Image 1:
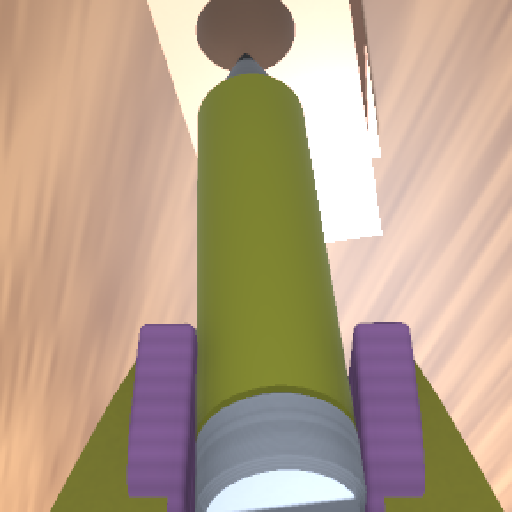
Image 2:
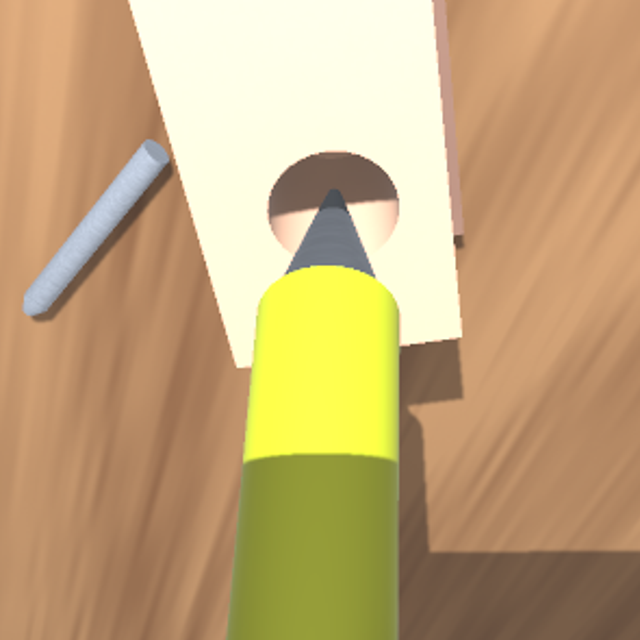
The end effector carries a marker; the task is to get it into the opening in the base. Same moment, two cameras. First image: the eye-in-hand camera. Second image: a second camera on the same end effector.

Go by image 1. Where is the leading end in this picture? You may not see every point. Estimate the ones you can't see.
(245, 57)
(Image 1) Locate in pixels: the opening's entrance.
(245, 32)
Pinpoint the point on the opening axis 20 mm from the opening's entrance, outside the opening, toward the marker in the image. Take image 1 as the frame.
(245, 101)
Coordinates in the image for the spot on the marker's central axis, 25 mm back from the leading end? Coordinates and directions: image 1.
(251, 131)
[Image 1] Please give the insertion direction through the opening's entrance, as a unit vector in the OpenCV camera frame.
[0.00, -0.72, 0.69]
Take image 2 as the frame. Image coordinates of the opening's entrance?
(333, 211)
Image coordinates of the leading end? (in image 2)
(334, 194)
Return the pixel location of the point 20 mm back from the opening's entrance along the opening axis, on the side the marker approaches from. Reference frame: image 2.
(334, 307)
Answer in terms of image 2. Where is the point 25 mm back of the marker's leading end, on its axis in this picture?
(327, 339)
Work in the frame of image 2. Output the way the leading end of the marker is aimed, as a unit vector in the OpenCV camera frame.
[0.06, -0.86, 0.51]
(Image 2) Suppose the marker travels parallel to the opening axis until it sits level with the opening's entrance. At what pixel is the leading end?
(334, 184)
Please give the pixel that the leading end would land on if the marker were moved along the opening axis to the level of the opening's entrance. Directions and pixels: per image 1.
(245, 50)
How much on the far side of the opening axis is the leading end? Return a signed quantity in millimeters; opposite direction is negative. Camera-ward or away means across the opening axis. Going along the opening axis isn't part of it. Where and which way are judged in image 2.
-4
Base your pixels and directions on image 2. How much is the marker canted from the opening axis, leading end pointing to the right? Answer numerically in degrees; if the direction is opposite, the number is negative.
+3
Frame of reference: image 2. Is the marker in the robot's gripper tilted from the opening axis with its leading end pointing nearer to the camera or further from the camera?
nearer
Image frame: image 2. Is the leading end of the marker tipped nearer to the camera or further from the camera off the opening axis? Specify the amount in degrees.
nearer, 7°
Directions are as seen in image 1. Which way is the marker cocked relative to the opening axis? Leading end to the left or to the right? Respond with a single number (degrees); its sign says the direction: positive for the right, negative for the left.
-2
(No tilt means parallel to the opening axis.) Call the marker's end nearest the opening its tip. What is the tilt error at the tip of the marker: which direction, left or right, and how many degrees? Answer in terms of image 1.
Left, 2°
